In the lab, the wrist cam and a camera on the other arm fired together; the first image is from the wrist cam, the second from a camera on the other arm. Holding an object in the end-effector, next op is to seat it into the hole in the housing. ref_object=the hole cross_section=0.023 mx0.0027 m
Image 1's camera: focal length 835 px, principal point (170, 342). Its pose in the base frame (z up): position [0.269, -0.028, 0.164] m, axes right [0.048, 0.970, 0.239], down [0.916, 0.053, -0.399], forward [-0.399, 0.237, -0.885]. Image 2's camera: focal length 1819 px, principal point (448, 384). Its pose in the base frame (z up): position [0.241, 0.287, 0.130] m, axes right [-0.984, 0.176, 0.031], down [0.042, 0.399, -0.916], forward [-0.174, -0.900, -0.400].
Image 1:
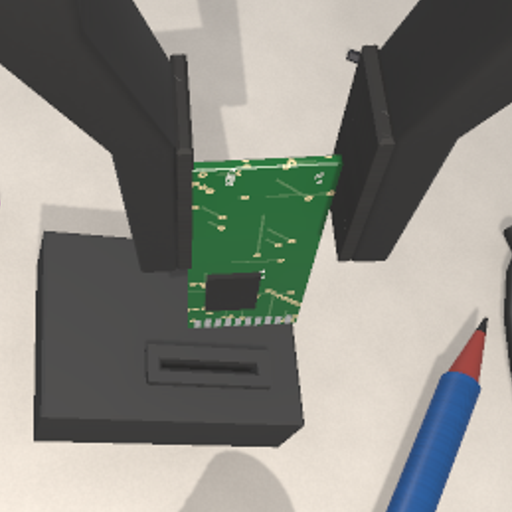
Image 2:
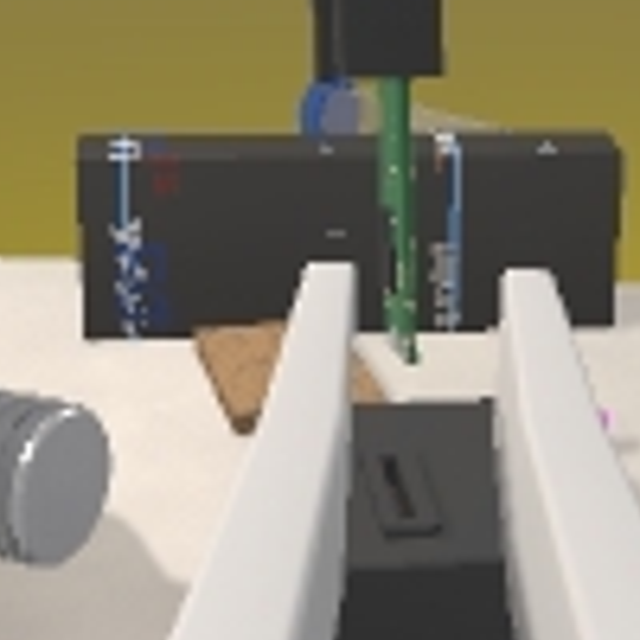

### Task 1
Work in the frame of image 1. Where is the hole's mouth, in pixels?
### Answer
(210, 365)
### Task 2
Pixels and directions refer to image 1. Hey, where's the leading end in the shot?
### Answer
(241, 322)
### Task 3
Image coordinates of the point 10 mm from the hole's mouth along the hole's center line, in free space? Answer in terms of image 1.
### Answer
(223, 348)
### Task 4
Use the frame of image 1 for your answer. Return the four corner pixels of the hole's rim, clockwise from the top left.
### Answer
(160, 357), (257, 362), (258, 373), (161, 368)
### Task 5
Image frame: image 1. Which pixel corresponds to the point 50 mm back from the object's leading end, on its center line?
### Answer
(262, 183)
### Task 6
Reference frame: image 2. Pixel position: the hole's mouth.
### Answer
(398, 485)
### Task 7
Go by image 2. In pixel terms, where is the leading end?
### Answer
(401, 355)
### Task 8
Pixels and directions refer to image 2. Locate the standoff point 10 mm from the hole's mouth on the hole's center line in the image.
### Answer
(399, 429)
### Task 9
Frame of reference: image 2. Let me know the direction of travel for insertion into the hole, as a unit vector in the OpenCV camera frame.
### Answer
[-0.03, 0.92, 0.40]
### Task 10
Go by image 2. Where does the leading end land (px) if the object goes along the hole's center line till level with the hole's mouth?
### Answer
(398, 484)
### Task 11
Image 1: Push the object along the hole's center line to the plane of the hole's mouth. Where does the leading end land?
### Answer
(209, 364)
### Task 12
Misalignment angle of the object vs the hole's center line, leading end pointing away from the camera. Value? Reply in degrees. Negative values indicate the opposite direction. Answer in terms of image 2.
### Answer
-14.5
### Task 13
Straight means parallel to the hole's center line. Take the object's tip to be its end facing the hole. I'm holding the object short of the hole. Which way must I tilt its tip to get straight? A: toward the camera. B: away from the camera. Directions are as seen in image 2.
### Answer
B
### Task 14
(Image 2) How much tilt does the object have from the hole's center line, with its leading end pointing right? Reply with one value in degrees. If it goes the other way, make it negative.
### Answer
+3.1
